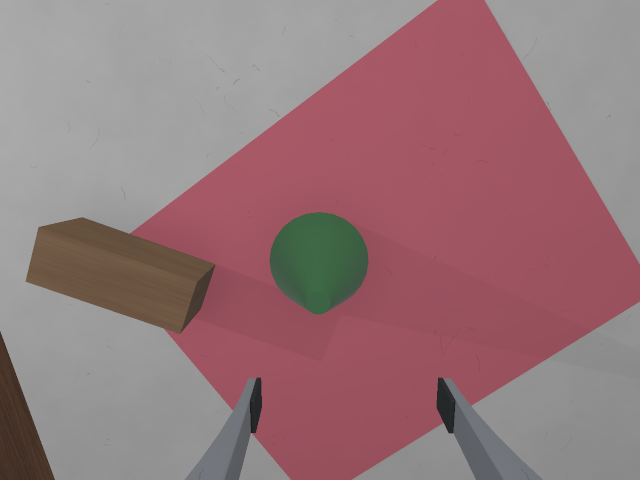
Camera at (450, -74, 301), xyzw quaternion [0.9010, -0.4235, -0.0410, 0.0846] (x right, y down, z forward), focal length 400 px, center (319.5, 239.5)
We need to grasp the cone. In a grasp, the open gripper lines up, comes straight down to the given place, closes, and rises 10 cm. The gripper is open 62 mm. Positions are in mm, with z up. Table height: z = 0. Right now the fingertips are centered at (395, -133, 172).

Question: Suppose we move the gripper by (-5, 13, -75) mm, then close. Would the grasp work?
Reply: No

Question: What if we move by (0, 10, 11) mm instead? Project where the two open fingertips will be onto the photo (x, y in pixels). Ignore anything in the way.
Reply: (232, 391) and (422, 391)

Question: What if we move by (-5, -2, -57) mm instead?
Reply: (275, 336) and (399, 336)

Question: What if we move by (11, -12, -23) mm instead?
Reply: (310, 359) and (461, 359)

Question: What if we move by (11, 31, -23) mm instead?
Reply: (224, 294) and (380, 294)

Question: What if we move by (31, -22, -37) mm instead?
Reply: (356, 324) and (496, 324)

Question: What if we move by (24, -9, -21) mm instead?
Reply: (323, 334) and (479, 334)

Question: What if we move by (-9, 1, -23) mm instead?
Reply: (255, 375) and (405, 375)

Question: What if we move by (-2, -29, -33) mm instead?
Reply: (321, 391) and (461, 391)
